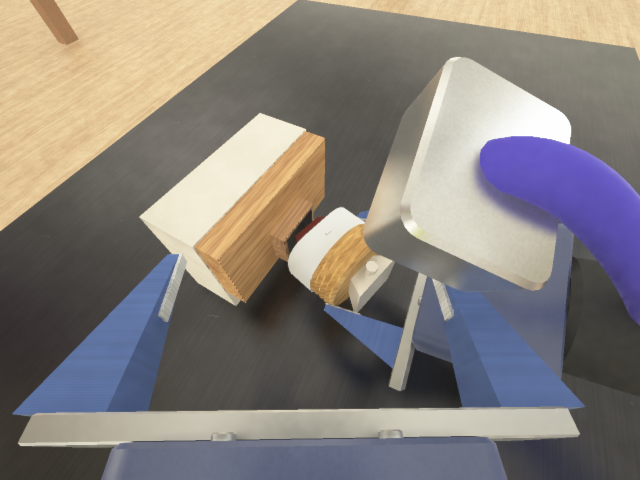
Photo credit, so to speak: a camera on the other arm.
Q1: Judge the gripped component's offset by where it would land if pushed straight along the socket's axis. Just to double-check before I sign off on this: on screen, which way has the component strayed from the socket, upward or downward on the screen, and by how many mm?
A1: Upward, 2.7 mm

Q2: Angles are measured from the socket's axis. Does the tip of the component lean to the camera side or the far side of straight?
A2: It leans to the far side, by 7°.

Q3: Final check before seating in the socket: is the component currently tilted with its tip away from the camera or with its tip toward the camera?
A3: It is tilted with its tip 7° away from the camera.

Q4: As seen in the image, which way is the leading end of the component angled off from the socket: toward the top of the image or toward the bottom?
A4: top

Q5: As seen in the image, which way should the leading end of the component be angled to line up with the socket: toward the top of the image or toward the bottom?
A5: bottom

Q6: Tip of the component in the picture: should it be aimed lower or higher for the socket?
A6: lower

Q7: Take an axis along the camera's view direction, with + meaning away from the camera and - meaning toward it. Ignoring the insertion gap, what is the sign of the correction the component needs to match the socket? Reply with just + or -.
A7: +

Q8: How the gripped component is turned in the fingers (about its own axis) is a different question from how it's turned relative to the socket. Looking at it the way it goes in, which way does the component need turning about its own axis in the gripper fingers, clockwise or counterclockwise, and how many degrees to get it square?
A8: 12° counterclockwise

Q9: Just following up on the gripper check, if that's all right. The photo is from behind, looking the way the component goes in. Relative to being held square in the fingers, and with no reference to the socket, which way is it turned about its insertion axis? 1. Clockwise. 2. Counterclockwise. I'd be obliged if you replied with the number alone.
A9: 1
